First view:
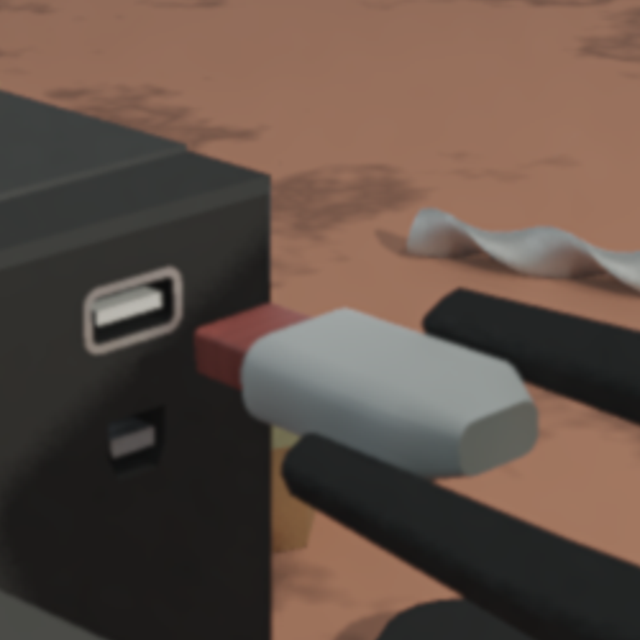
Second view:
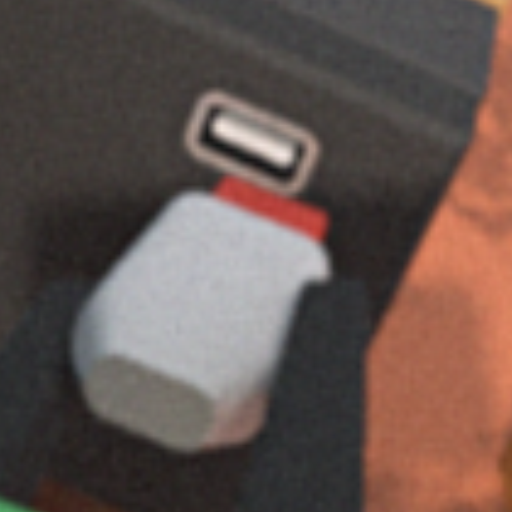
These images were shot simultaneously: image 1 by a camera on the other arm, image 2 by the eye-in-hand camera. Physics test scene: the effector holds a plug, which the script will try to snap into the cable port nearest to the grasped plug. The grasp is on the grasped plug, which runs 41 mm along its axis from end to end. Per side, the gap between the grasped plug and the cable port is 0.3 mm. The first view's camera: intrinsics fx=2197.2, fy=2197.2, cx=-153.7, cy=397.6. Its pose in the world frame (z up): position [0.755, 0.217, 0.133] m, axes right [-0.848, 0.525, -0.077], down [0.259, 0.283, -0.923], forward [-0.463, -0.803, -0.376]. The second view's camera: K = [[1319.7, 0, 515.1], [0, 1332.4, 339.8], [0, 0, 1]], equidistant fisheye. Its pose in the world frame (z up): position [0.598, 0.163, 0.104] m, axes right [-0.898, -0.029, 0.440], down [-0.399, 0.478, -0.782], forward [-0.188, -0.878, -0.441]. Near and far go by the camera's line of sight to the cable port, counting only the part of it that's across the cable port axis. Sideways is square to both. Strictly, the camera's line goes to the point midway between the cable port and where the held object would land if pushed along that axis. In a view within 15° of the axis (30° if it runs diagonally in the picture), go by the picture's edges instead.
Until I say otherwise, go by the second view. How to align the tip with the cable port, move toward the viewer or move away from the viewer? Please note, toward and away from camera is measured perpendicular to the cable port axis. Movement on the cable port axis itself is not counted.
toward

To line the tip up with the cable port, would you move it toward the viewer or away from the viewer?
toward

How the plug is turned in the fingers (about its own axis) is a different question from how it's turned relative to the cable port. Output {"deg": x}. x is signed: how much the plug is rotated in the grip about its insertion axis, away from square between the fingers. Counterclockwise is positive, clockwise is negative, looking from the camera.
{"deg": -23}

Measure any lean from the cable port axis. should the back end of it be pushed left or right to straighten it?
right

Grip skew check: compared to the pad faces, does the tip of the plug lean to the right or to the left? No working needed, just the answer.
right

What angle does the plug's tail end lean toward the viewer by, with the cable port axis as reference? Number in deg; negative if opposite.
2

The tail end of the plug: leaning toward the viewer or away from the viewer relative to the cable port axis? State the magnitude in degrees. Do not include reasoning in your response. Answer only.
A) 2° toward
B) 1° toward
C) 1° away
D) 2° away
A

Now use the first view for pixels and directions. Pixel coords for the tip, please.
(236,337)

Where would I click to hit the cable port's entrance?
(133,310)

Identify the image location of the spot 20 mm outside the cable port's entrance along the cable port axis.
(248,356)

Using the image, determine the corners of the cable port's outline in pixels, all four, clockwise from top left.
(90,298), (174,273), (175,321), (92,347)

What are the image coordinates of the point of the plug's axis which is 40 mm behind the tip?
(490,435)

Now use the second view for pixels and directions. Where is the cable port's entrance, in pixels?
(251,144)

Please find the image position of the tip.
(269,216)

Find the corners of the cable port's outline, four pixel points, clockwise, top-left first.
(211,99), (310,144), (290,189), (192,145)

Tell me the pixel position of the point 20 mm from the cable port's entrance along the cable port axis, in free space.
(209,215)

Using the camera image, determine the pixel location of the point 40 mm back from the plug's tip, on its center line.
(154,394)

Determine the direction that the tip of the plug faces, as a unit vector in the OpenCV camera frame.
[0.06, -0.43, 0.90]

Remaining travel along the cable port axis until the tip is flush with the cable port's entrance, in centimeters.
1.2 cm

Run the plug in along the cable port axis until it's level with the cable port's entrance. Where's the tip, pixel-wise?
(289,175)

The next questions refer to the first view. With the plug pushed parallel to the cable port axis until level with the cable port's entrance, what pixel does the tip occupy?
(169,311)

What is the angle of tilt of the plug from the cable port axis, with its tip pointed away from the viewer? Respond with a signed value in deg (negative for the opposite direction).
4
